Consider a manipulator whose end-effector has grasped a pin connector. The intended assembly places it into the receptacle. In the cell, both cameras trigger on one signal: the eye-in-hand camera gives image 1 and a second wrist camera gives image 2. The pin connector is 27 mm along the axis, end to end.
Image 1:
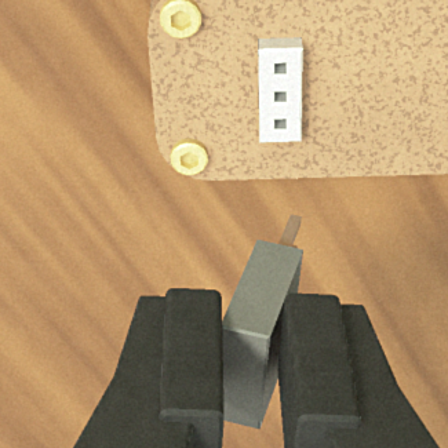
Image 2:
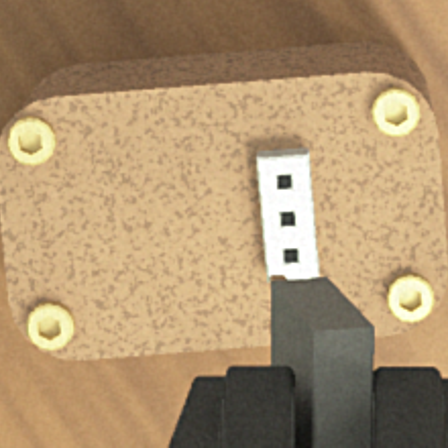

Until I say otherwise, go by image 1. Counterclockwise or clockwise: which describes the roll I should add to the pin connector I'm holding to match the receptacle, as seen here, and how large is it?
Counterclockwise, 5°.
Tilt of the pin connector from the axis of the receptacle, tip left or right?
Right
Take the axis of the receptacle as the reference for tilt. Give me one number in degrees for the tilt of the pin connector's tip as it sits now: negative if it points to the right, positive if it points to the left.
-16°
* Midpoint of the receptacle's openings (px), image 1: (280,98)
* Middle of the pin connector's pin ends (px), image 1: (292,249)
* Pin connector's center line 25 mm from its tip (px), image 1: (244,370)
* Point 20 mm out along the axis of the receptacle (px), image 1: (285,167)
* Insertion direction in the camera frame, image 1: [-0.01, -0.69, 0.73]
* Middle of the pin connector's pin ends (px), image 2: (276,325)
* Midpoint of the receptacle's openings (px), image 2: (287,219)
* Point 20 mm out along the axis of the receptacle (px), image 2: (282,267)
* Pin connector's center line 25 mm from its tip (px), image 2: (339,406)
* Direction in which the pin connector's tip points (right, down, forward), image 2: [-0.28, -0.08, 0.96]
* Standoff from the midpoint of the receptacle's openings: 40.1 mm
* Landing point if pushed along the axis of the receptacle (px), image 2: (287,219)
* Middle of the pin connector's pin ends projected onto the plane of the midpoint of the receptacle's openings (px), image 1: (280,97)
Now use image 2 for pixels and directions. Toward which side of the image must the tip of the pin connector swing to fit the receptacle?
Right
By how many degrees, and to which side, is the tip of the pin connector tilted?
16° to the left
